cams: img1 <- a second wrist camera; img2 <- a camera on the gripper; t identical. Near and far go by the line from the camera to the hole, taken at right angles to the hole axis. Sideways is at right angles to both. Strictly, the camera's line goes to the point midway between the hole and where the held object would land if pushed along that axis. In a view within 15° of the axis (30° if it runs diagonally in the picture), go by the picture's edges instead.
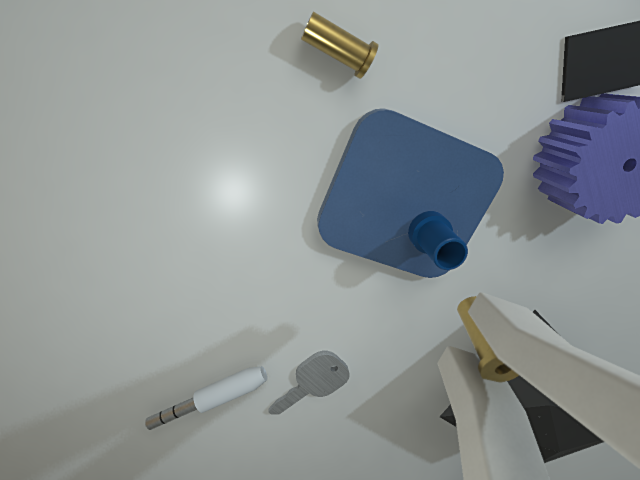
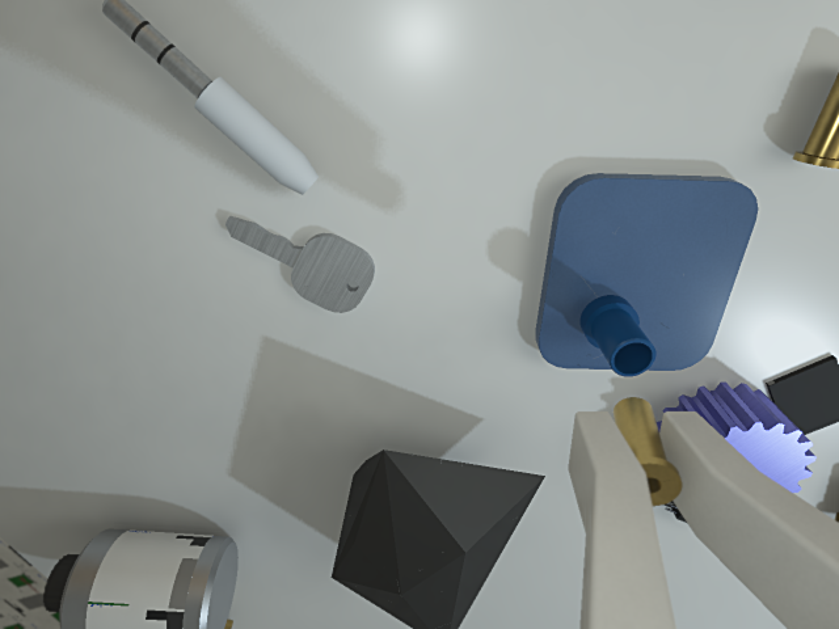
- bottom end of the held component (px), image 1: (471, 306)
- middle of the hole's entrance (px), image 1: (451, 254)
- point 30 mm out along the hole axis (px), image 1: (490, 297)
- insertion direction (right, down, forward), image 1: [-0.11, -0.41, 0.91]
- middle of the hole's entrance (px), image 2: (633, 358)
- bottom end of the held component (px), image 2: (632, 412)
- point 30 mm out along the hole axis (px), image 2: (677, 426)
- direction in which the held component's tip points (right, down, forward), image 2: [0.20, -0.49, 0.85]
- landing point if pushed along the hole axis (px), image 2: (604, 362)
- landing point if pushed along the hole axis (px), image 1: (444, 273)
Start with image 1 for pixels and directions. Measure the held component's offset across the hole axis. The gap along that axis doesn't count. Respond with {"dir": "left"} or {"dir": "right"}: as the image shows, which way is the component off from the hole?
{"dir": "left"}
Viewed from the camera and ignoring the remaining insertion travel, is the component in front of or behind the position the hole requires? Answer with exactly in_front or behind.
behind
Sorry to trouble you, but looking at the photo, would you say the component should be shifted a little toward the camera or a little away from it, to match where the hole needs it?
toward
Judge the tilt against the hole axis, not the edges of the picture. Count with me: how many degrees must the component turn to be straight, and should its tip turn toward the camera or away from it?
7 degrees, away from the camera.
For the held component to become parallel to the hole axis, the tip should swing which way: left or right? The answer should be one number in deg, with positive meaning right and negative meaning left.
-10
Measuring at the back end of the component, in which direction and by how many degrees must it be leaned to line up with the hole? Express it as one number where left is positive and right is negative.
-10°
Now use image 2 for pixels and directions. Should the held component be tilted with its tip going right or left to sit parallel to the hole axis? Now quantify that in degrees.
10° left
